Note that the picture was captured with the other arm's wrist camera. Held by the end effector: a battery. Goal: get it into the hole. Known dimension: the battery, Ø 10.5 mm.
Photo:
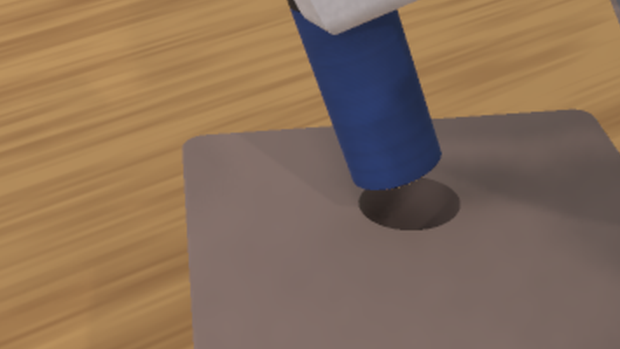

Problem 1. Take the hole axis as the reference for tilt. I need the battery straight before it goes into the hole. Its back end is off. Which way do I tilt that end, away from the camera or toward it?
Toward the camera.
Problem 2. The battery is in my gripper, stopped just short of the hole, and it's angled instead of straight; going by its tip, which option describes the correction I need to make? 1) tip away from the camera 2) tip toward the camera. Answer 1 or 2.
1
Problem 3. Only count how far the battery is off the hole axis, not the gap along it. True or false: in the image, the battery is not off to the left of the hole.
False
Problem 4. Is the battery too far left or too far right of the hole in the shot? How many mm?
Left, 1 mm
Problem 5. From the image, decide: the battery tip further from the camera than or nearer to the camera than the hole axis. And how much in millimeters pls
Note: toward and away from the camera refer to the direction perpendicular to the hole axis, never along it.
4 mm nearer
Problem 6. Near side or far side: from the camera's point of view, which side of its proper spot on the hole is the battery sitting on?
Near side
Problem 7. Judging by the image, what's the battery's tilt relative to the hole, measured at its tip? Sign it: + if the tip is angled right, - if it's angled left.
18°
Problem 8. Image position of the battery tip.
(397, 168)
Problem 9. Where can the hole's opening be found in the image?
(409, 202)
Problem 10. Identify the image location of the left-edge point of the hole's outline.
(358, 201)
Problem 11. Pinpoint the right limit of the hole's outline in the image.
(460, 203)
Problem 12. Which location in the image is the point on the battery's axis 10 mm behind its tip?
(370, 87)
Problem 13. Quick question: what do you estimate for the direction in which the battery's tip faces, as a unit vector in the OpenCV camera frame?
[0.28, 0.79, 0.55]
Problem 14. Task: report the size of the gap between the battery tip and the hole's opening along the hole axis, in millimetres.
7
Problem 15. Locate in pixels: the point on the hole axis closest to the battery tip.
(410, 153)
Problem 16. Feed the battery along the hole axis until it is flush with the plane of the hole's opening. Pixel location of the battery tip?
(397, 218)
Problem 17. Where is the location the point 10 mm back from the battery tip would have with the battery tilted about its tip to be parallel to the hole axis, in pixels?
(399, 86)
